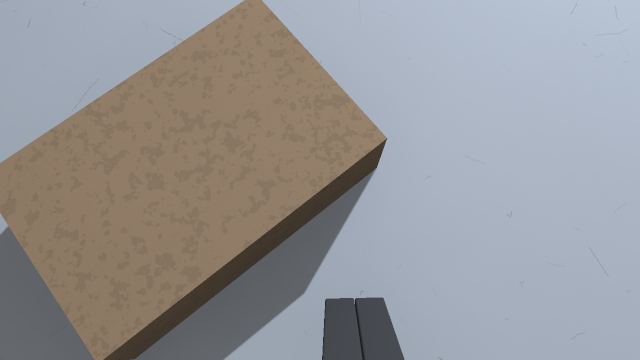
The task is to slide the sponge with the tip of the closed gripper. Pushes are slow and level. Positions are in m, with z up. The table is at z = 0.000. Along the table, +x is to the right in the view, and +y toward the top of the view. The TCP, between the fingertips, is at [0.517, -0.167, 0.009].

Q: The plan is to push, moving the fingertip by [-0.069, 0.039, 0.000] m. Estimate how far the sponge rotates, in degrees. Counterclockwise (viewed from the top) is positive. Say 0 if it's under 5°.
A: -42
